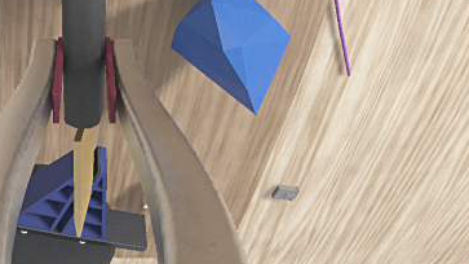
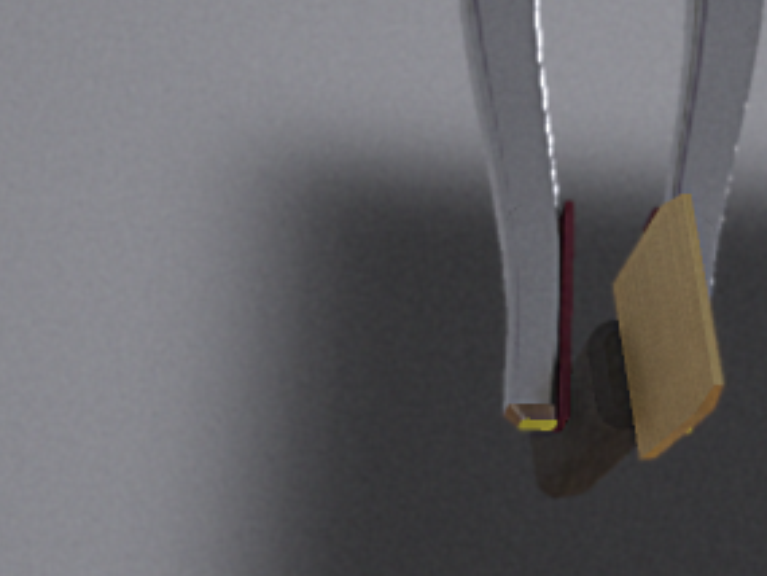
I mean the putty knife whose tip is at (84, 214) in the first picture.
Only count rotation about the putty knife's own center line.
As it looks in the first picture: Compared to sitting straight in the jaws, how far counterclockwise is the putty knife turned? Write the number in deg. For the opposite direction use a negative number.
-10
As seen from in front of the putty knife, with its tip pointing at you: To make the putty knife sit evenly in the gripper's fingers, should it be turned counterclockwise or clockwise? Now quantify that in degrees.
clockwise, 10°
